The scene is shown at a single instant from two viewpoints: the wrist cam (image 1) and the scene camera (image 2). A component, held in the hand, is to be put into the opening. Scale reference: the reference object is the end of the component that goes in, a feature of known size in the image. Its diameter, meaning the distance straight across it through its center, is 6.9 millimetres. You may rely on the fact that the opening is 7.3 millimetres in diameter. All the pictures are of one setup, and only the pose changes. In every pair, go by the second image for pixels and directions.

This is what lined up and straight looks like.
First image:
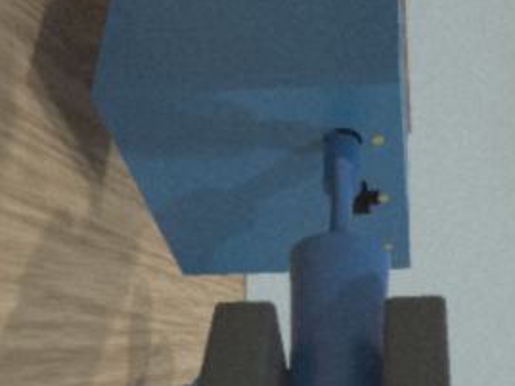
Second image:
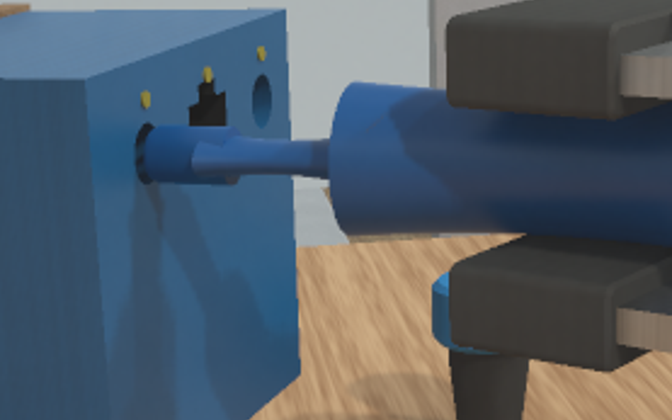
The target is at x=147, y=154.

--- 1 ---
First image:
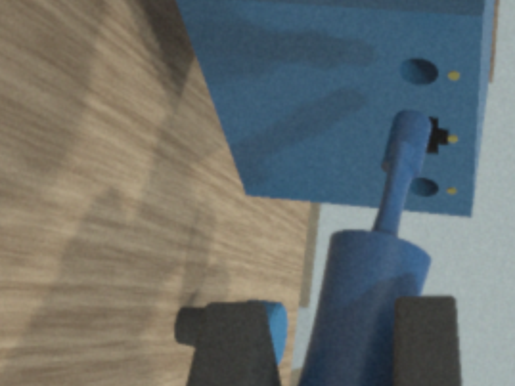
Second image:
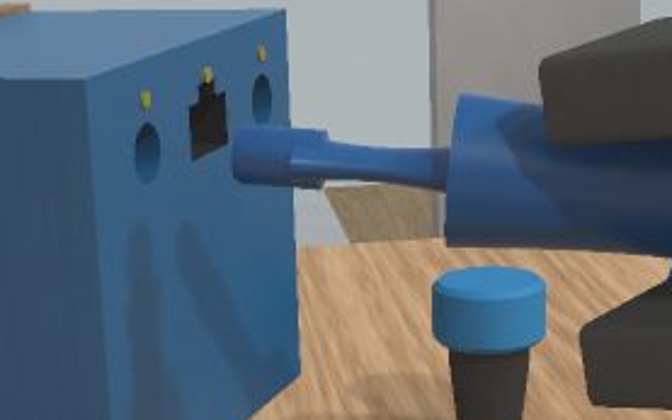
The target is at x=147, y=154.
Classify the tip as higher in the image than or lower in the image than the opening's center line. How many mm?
higher, 0.3 mm

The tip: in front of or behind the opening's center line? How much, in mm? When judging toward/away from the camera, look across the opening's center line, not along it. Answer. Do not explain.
in front, 2.1 mm

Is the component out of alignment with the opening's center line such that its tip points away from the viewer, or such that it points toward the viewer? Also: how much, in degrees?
toward, 11°

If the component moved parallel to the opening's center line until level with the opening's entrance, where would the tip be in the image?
x=140, y=151

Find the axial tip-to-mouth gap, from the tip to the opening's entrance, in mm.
12.4 mm

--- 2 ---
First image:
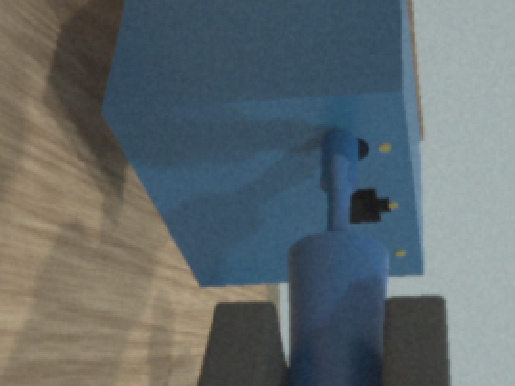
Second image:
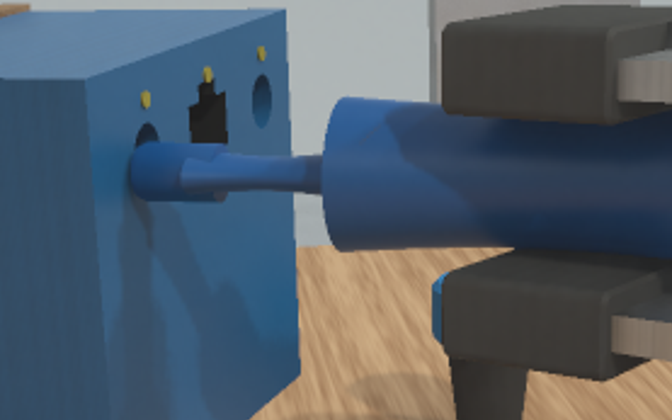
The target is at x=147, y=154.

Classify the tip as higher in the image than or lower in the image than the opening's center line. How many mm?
lower, 2.1 mm

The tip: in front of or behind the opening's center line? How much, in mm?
in front, 3.1 mm

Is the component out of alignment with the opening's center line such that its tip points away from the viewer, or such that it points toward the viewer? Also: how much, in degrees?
toward, 2°

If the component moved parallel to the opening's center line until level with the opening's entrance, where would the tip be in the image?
x=135, y=171

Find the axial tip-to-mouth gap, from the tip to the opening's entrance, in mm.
0.6 mm

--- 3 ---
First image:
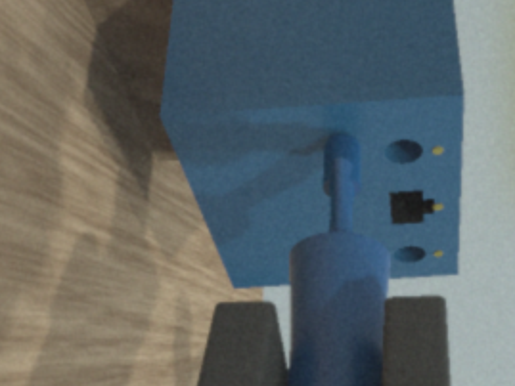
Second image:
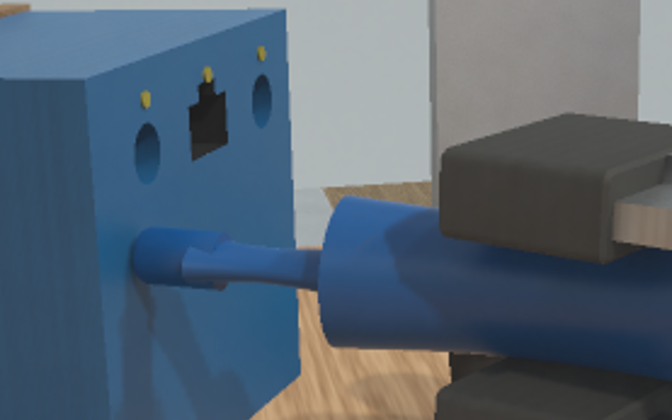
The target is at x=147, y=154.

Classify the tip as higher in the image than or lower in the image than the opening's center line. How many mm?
lower, 11.9 mm

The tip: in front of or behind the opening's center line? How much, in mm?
in front, 1.7 mm

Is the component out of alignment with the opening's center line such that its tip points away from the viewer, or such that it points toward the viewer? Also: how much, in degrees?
toward, 1°

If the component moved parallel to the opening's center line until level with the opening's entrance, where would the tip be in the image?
x=138, y=254

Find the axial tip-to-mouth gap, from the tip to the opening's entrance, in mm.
0.8 mm

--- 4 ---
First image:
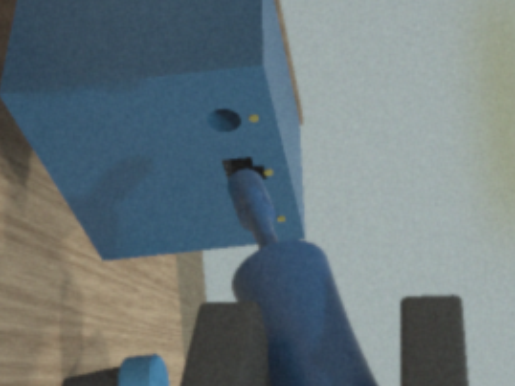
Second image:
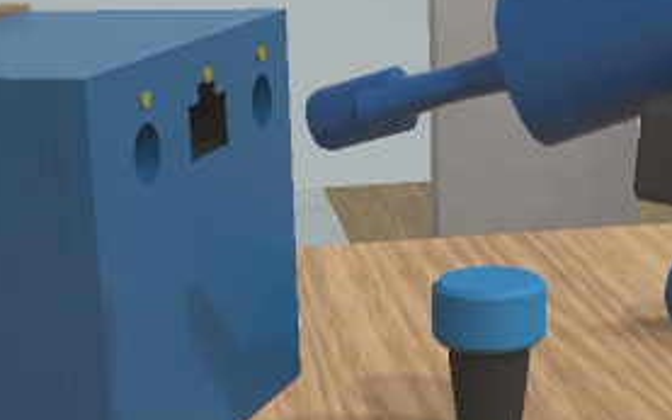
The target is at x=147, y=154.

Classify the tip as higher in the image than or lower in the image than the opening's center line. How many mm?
higher, 4.0 mm

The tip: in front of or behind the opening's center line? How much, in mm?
in front, 11.1 mm

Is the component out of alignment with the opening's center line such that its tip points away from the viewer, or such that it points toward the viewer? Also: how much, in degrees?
away, 9°

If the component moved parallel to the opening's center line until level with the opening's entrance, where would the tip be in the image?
x=106, y=117

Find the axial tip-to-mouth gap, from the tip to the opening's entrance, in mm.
25.7 mm

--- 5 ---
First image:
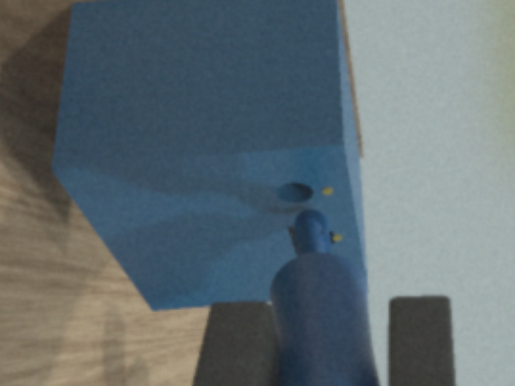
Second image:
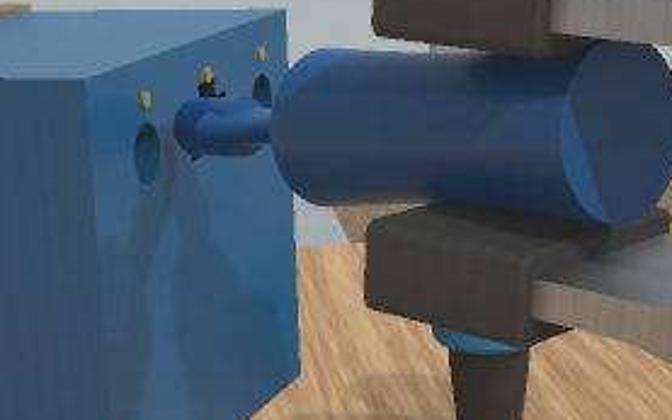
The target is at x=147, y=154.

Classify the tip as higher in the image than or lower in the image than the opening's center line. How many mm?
higher, 3.4 mm

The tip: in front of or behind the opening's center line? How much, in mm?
behind, 5.5 mm

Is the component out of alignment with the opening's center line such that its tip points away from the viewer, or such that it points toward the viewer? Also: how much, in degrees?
away, 29°

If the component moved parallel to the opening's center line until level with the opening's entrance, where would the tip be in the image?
x=167, y=126

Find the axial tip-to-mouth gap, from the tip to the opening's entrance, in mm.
3.4 mm
